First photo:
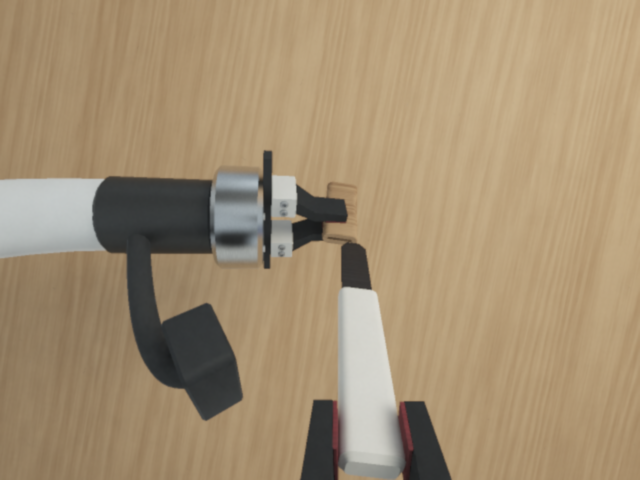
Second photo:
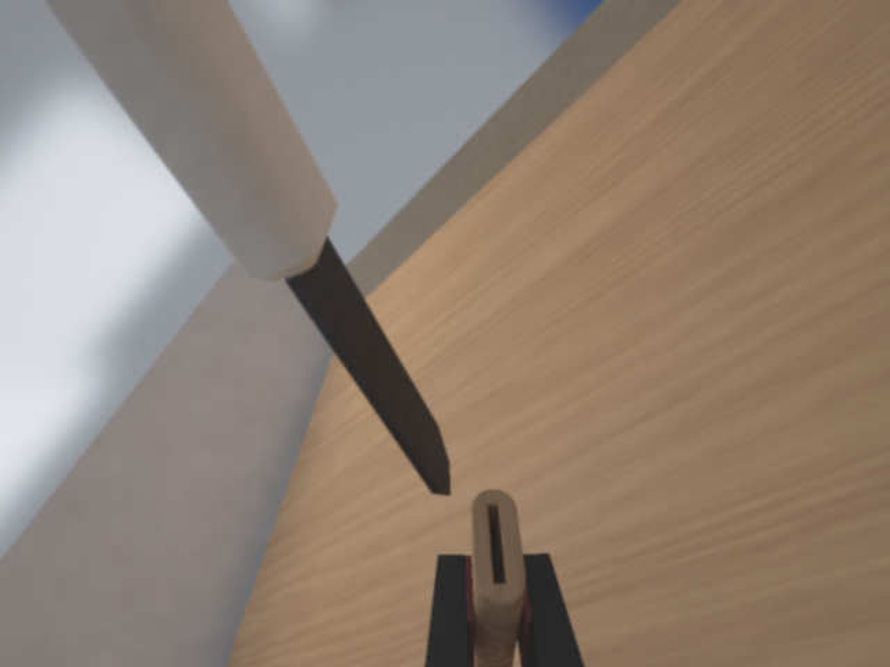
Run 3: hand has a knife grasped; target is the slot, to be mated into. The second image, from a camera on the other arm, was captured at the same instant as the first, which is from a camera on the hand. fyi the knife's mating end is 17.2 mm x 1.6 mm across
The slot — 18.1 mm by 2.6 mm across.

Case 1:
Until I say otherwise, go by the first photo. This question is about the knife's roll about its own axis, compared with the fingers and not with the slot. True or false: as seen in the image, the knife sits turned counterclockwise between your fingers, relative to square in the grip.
False
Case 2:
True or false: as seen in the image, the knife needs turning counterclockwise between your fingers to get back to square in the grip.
True
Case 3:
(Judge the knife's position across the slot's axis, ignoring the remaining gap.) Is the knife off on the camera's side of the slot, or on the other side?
the camera's side
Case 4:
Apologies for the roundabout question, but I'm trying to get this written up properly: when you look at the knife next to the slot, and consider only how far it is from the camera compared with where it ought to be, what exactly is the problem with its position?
It's too close to the camera
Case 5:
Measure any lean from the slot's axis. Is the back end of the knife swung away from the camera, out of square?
No
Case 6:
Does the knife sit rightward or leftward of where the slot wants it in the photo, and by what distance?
Rightward, 9.7 mm
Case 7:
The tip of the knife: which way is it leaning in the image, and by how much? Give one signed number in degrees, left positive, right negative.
2°
